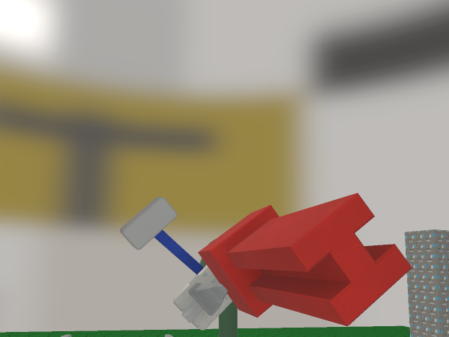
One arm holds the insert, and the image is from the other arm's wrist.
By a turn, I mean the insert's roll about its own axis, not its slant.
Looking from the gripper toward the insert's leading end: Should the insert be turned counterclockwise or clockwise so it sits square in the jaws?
Clockwise

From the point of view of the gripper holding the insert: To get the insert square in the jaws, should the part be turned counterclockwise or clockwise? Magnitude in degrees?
Clockwise, 7.3°

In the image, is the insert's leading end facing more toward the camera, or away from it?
Toward

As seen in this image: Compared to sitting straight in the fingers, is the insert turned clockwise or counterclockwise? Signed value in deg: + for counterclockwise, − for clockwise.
-7.3
